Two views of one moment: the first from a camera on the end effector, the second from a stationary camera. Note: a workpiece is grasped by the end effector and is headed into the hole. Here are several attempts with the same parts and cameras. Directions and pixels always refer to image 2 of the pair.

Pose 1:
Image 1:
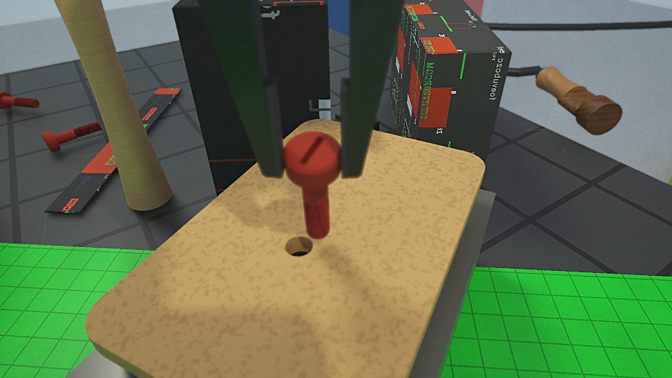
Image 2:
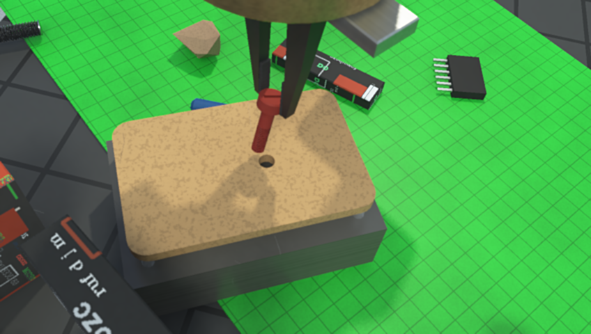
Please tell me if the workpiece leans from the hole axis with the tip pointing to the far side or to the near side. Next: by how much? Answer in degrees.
near side, 11°

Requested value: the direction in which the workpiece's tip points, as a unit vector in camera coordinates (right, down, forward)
[-0.25, 0.69, 0.68]

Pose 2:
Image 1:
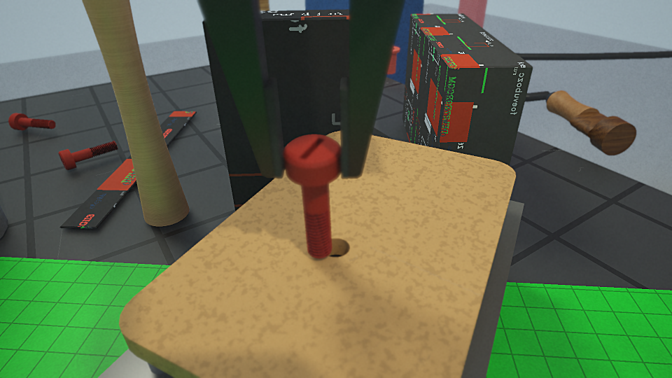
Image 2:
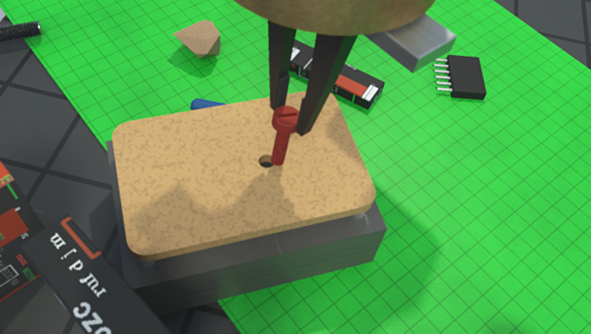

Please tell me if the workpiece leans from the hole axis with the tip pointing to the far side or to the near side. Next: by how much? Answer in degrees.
near side, 4°

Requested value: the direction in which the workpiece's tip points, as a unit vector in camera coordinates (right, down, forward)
[-0.16, 0.61, 0.77]

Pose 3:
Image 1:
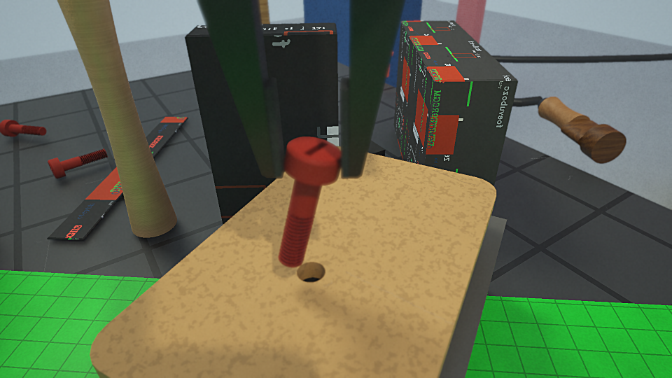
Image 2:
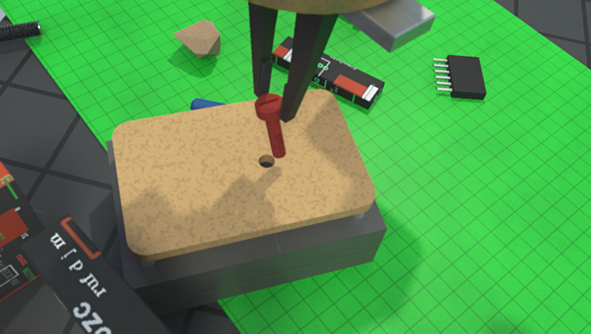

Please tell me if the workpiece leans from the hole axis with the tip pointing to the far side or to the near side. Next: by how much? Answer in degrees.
near side, 8°

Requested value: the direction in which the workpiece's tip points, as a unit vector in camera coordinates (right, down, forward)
[0.12, 0.67, 0.73]
